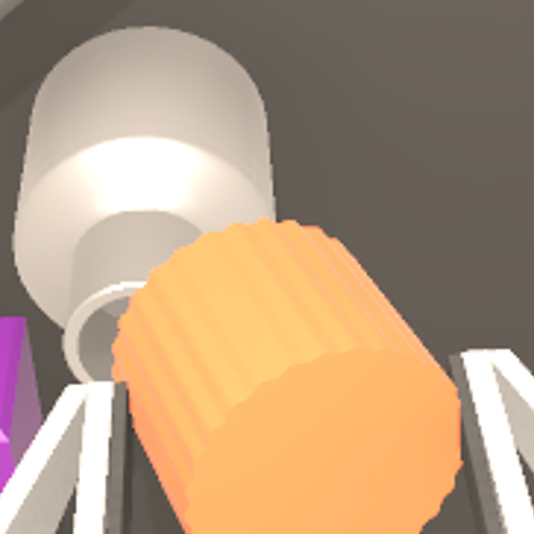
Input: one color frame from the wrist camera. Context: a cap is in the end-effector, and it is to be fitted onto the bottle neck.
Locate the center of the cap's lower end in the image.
(242, 337)

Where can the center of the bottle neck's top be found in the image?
(142, 347)

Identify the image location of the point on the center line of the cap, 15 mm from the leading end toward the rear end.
(315, 452)

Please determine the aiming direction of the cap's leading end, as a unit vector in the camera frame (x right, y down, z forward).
[-0.33, -0.47, 0.82]

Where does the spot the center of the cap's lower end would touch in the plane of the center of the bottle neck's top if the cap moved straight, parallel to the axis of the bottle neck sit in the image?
(237, 248)

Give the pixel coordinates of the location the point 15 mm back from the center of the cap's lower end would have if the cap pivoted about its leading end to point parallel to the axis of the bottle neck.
(249, 466)

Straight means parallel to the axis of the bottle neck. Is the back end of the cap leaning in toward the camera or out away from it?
toward

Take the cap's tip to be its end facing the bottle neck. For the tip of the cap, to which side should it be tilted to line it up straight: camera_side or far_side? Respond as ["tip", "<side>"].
["tip", "camera_side"]

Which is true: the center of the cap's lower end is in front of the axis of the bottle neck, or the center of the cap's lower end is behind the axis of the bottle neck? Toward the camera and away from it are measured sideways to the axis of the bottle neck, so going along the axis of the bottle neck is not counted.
In front

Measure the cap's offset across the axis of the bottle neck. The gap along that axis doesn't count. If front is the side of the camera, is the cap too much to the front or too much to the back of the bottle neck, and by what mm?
Too much to the front, 10.8 mm.
